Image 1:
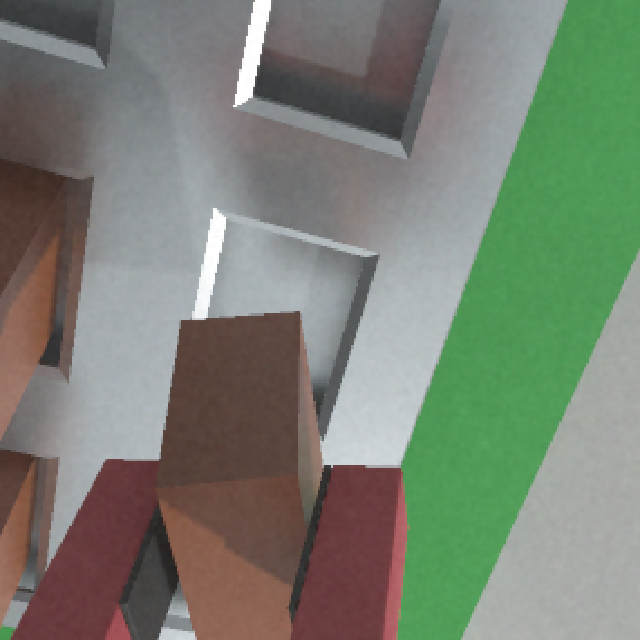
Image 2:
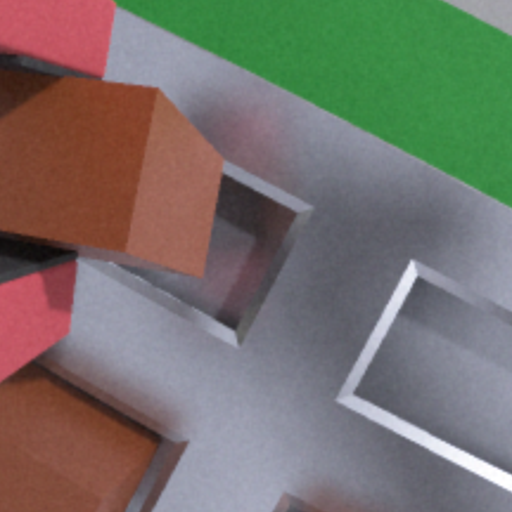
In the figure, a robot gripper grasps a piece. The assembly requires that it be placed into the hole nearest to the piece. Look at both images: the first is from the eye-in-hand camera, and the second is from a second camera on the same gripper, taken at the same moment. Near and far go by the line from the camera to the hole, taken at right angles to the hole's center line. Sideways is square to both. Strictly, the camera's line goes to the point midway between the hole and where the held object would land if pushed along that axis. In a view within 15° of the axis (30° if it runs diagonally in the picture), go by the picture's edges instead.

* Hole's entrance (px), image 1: [273, 334]
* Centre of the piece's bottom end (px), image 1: [258, 405]
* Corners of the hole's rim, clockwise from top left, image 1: [225, 222], [365, 260], [315, 431], [188, 402]
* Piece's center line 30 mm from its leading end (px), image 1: [249, 543]
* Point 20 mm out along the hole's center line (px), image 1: [254, 411]
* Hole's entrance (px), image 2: [163, 217]
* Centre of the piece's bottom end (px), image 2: [100, 200]
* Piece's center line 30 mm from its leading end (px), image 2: [15, 158]
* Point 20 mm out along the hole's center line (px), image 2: [130, 216]
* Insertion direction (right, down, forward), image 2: [0.09, 0.01, 1.00]
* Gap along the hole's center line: 23.1 mm
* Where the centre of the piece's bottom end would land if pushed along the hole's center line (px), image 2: [142, 204]
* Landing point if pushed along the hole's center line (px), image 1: [279, 316]
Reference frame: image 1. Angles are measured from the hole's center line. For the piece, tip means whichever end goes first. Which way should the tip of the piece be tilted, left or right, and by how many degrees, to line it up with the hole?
Right, 6 degrees
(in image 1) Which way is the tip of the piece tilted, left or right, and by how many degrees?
Left, 6 degrees
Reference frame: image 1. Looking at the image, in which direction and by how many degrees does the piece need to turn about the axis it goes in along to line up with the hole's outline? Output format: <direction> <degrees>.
clockwise 19
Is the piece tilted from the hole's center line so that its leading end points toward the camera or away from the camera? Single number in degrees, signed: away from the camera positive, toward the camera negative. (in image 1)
+4
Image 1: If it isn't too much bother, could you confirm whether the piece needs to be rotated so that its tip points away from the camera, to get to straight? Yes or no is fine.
No
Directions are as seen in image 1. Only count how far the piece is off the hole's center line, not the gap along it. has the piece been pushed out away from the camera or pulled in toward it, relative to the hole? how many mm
pulled in toward the camera, 4.0 mm
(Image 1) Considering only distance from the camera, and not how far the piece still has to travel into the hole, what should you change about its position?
Move it farther from the camera
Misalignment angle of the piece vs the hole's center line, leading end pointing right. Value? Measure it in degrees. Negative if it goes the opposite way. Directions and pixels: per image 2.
+1
